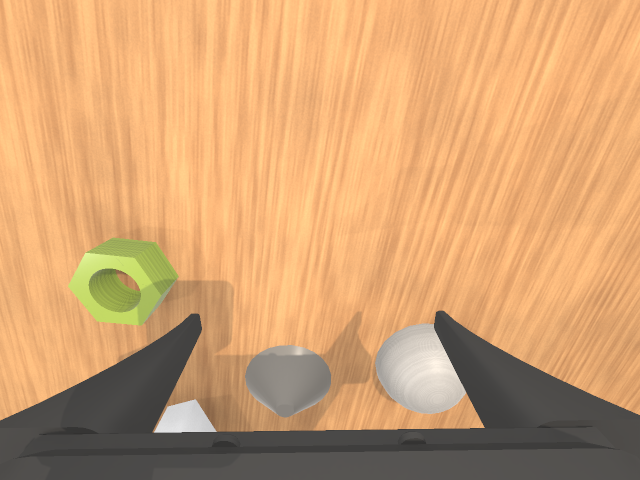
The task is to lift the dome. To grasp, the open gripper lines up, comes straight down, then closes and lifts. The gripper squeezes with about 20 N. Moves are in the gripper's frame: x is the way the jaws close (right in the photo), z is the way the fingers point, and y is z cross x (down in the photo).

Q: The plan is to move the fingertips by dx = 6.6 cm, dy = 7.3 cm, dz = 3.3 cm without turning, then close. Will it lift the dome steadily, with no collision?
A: No

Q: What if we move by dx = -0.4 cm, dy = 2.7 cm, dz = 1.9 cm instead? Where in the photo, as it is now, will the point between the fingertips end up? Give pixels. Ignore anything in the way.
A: [310, 343]

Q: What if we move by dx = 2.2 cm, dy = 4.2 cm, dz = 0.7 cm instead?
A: [368, 389]

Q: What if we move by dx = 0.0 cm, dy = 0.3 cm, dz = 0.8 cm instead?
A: [318, 313]

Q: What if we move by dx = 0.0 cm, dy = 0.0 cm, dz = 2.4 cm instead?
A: [317, 287]
